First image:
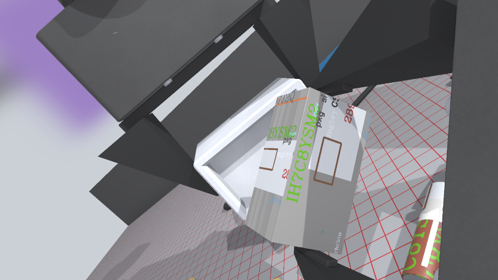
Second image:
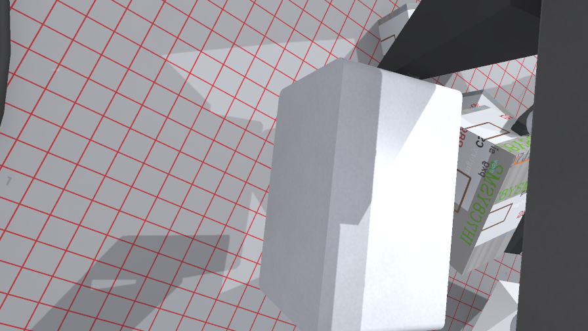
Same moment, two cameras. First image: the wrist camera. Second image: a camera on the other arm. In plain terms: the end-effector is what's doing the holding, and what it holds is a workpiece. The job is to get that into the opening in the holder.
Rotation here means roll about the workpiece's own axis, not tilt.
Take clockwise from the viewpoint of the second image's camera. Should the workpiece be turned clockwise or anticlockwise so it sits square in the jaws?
Clockwise
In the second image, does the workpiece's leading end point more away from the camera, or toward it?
Toward
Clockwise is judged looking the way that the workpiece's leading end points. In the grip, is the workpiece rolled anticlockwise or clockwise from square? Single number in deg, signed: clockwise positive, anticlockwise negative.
+9.4
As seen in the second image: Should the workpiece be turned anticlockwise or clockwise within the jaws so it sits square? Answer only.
Clockwise
